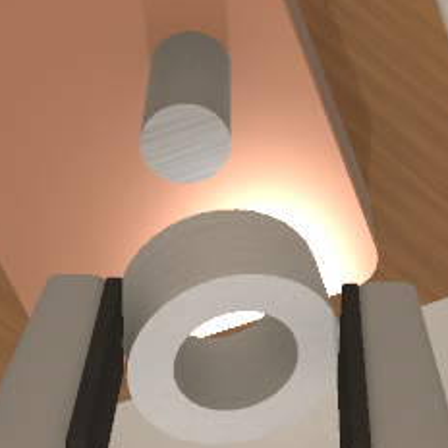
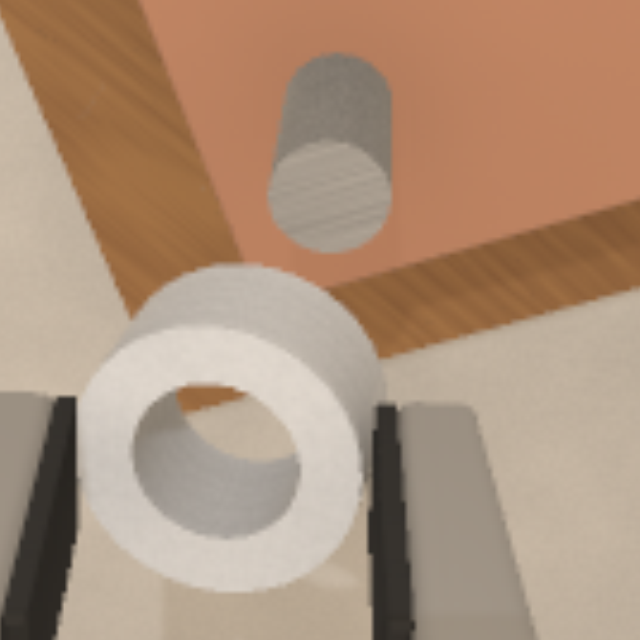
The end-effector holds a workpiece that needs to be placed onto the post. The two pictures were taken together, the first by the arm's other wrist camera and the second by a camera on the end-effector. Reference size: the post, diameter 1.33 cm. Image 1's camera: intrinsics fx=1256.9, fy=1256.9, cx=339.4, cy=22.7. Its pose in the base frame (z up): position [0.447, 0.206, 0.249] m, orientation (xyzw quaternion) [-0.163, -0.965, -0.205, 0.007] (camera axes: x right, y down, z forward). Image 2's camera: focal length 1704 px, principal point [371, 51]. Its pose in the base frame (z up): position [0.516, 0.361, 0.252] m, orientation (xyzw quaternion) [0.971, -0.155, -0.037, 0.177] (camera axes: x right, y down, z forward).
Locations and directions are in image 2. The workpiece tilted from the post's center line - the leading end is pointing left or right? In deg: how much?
9.4° right
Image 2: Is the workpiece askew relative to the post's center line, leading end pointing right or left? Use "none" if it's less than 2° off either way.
Right
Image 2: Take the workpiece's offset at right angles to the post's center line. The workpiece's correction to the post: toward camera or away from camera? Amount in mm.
Toward camera, 1.1 mm.
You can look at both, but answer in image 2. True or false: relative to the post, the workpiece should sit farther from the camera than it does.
False
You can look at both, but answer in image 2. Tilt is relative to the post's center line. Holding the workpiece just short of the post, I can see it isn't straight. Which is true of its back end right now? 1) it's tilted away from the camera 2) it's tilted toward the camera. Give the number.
2
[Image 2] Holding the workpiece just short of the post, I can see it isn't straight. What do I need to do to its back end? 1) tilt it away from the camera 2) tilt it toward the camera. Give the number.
1
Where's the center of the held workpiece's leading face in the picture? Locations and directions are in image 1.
[219, 291]
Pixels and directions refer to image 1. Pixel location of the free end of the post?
[185, 144]
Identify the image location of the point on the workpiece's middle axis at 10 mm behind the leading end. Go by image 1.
[233, 347]
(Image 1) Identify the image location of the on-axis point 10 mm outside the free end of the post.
[183, 178]
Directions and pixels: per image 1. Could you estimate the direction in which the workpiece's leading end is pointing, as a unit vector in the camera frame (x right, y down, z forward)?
[-0.23, -0.44, 0.86]
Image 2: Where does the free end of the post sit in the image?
[329, 197]
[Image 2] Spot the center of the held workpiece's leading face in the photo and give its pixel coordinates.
[252, 389]
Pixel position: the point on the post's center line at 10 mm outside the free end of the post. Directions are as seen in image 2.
[325, 240]
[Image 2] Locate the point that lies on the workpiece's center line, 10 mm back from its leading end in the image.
[222, 447]
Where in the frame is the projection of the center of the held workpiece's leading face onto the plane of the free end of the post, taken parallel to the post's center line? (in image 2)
[281, 201]
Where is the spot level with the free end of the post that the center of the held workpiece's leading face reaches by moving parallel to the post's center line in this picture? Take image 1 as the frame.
[221, 140]
